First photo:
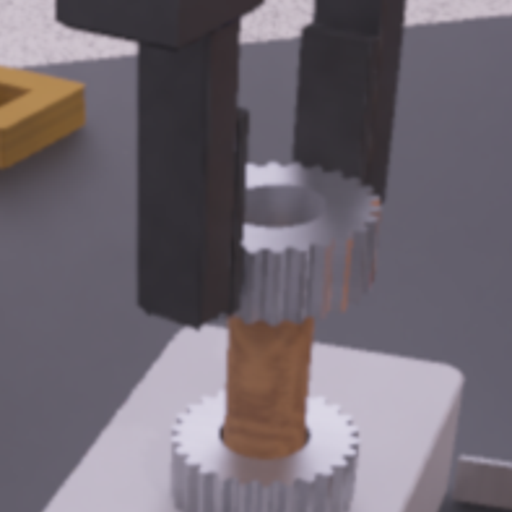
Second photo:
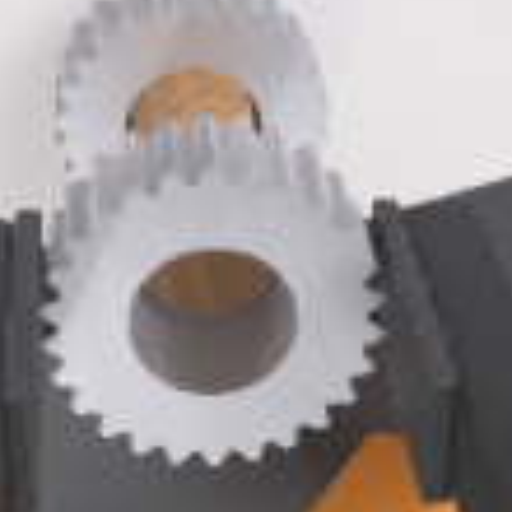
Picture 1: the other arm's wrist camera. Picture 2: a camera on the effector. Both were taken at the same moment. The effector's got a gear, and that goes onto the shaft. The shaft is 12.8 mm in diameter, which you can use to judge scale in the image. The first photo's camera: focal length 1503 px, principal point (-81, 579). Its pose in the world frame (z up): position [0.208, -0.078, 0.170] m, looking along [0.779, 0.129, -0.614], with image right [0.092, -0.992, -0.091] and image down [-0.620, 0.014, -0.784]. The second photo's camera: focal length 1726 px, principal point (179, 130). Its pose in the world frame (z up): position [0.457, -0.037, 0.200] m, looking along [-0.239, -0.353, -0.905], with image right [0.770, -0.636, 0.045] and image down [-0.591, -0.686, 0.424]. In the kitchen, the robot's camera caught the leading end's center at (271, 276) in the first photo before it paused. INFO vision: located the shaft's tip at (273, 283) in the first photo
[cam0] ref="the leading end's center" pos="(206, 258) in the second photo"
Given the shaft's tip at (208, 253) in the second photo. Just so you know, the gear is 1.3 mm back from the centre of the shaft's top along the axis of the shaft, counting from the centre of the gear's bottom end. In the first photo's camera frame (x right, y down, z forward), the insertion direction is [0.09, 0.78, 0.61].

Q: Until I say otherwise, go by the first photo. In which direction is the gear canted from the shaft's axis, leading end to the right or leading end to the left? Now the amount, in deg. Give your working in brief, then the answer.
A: Leading end at (271, 276)
10 mm back along its center line: (274, 213)
If it were straight, that would be at (274, 212)
The difference has a component of 0.3 px to the left
At about 7.1 px/mm, that's 0.3 / 7.1 = 0.0 mm
Its rear end leans asin(0.0 / 10) = 0° that way
Final answer: 0°
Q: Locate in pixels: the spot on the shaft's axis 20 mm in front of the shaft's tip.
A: (280, 154)
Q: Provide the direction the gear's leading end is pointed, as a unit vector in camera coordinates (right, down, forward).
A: [0.10, 0.78, 0.62]
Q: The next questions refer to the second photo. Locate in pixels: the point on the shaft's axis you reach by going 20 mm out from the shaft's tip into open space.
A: (223, 374)
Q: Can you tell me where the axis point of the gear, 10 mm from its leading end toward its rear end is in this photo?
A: (212, 316)
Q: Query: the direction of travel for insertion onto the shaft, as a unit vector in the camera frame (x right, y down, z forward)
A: [-0.05, -0.42, 0.90]
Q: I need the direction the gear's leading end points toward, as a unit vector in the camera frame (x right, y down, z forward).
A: [-0.04, -0.42, 0.90]
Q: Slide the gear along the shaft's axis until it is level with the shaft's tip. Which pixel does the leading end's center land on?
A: (205, 251)
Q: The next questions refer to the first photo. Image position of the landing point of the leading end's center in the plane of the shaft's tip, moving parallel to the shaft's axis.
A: (270, 284)
